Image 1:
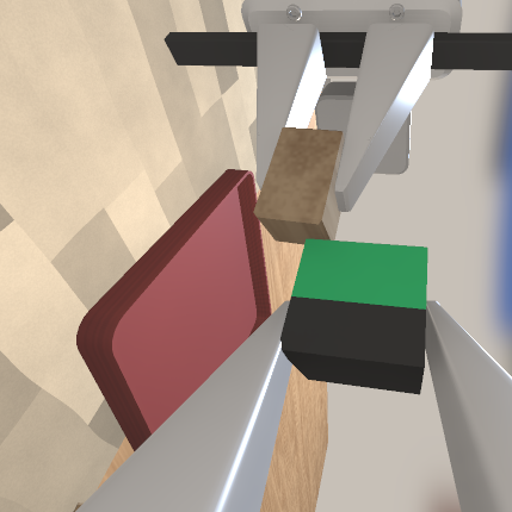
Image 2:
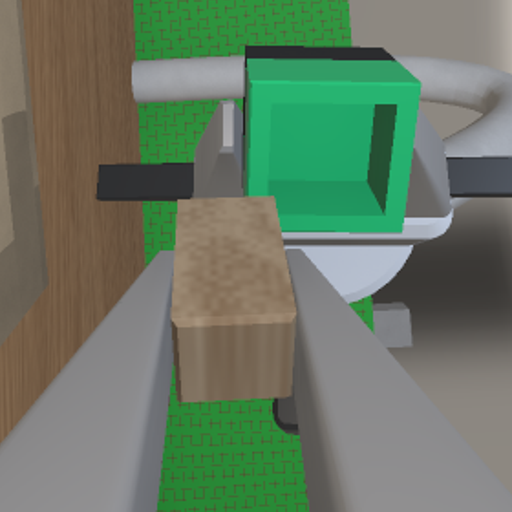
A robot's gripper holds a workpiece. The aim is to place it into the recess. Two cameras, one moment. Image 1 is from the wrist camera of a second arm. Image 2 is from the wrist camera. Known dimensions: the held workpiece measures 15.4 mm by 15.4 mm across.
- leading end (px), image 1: (295, 233)
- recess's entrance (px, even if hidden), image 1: (370, 268)
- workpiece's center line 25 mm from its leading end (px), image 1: (318, 146)
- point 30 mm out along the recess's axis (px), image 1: (382, 176)
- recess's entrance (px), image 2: (329, 161)
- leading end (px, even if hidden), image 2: (226, 232)
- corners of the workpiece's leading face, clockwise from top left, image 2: (182, 200), (268, 197), (266, 262), (186, 265)
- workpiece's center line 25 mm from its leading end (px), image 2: (234, 362)
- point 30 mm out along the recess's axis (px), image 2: (376, 275)
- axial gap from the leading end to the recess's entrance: 1.4 mm
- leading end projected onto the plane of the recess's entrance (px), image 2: (226, 227)
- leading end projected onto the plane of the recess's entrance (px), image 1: (293, 238)
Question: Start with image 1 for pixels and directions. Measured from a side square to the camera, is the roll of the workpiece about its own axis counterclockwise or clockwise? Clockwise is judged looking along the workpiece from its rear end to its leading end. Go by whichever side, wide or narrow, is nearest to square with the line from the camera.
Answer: clockwise
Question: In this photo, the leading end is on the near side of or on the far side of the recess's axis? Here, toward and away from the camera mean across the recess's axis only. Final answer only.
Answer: near side
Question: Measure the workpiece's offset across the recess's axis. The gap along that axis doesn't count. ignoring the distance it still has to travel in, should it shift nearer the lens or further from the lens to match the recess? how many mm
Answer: further from the lens, 8.1 mm
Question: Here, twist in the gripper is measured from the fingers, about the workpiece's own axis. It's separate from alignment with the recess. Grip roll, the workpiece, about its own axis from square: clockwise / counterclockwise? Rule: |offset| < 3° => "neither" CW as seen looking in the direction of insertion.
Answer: neither
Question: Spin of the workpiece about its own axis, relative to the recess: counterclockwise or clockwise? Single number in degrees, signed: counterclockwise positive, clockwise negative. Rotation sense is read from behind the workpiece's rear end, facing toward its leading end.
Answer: 1.4
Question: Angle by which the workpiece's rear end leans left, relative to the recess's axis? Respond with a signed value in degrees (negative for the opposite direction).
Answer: -0.6
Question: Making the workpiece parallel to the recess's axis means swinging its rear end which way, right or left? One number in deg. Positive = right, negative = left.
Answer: -0.6
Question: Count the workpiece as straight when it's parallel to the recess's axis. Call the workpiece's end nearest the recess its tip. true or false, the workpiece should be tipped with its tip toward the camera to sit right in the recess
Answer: true
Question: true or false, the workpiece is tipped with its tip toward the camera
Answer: false
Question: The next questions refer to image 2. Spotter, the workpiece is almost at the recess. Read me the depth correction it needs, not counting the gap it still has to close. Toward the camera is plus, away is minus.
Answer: +9.1 mm
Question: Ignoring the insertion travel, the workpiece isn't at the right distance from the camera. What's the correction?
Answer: Bring it closer to the camera.
